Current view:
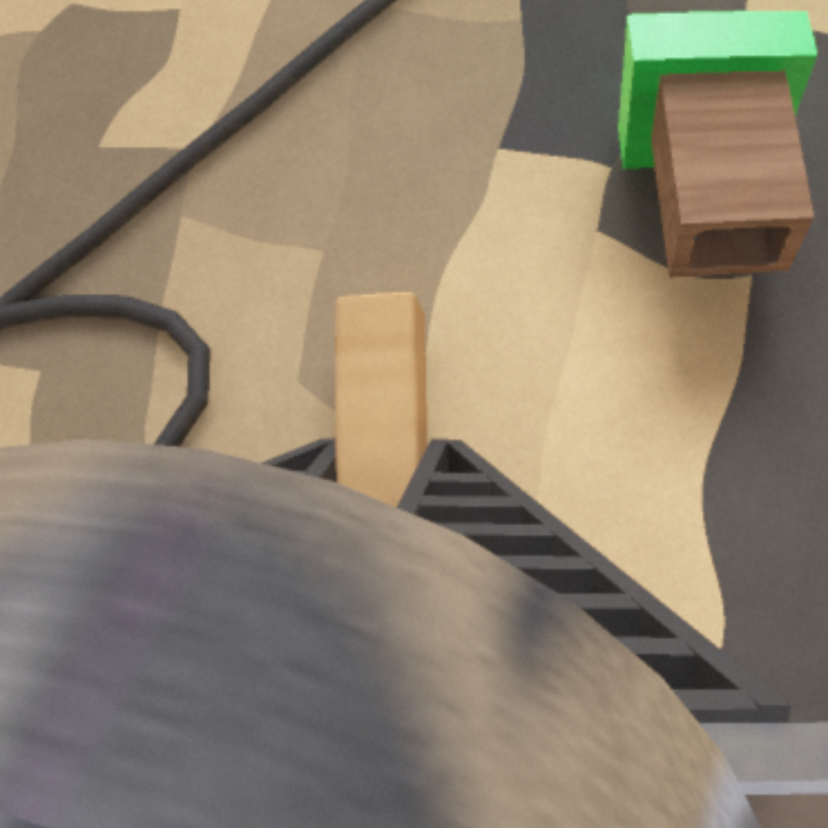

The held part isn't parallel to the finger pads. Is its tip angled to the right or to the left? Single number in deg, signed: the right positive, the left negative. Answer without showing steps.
-4
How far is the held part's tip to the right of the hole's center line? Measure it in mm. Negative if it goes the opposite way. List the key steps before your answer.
Tip at (381, 305), hole at (738, 248)
Gap along the axis ≈ 0.6 mm
Pushed straight in, it lands at (381, 300)
Its miss has a component of 363.8 px to the left
Scale that way ≈ 9.6 px/mm
Offset = 363.8 / 9.6 = 37.9 mm
=> -37.9
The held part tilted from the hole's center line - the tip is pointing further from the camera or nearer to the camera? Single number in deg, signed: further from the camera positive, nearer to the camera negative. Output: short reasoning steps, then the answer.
Tip at (381, 305)
20 mm back along its center line: (384, 489)
If it were straight, that would be at (388, 486)
The difference has a component of 4.3 px further from the camera
At about 2.71 px/mm, that's 4.3 / 2.71 = 1.6 mm
Its rear end leans asin(1.6 / 20) = 5° that way, so its tip points nearer to the camera
=> -5
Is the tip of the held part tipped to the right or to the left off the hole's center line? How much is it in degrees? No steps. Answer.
2 deg right
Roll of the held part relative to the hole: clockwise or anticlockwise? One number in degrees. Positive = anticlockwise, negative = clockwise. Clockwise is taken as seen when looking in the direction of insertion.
1
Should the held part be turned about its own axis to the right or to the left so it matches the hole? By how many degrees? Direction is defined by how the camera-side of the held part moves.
1 deg right
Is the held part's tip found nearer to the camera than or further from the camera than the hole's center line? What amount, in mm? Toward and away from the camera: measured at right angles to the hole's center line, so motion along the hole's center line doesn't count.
5.5 mm further
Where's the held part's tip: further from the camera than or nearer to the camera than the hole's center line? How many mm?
5.5 mm further
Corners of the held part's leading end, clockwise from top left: (333, 296), (414, 290), (426, 313), (350, 319)
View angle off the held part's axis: 72 deg
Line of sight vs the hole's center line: 66 deg
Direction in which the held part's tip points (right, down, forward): [-0.05, -0.99, 0.12]
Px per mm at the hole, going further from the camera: 4.2
